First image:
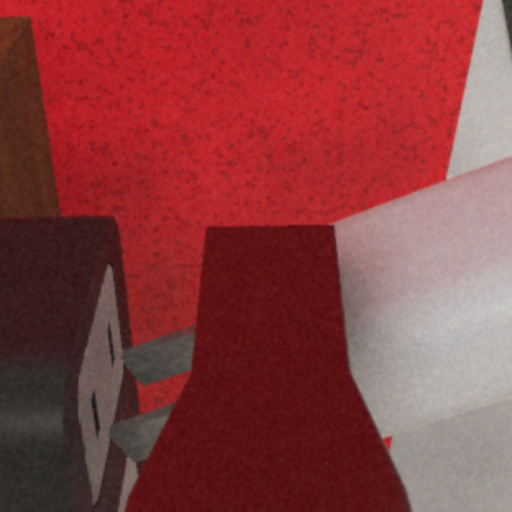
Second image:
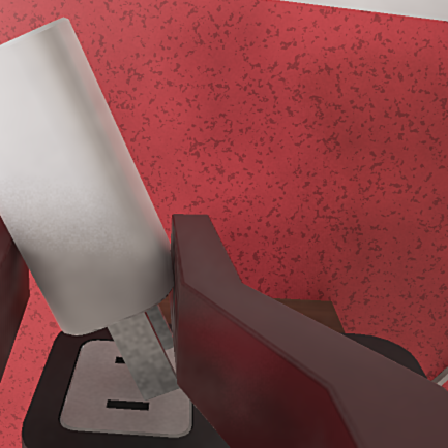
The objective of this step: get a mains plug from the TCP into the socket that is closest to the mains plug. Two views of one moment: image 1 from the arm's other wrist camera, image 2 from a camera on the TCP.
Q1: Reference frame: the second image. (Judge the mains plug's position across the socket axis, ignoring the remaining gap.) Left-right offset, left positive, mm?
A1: -5.2 mm
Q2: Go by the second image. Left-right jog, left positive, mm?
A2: 5.2 mm
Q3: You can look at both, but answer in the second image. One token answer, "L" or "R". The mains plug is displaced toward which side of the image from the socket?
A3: R
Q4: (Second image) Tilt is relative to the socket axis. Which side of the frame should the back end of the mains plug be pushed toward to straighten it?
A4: Right
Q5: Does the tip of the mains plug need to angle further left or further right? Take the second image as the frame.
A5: Further left
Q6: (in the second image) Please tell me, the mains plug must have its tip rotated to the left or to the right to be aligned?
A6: To the left.
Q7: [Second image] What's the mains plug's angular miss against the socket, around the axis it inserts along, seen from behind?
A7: 5 degrees counterclockwise
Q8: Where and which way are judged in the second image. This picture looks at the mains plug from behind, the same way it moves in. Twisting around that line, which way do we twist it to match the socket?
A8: Clockwise.
